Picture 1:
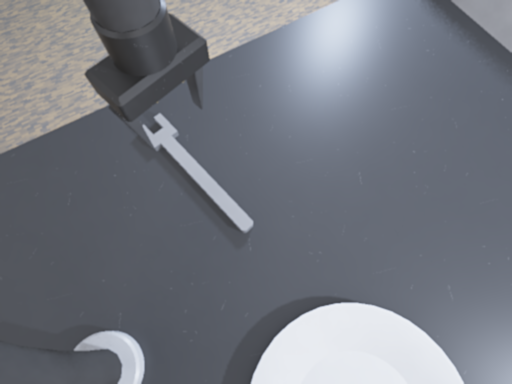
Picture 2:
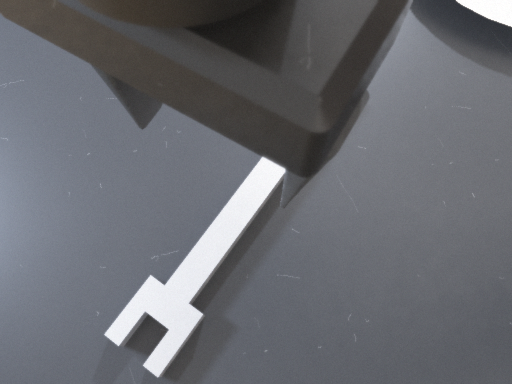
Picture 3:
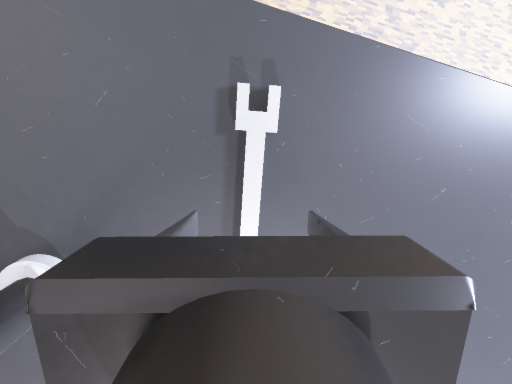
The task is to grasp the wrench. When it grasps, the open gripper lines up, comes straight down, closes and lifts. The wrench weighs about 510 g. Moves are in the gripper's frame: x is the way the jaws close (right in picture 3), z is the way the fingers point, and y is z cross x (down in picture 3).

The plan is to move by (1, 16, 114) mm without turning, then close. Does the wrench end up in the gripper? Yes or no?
Yes
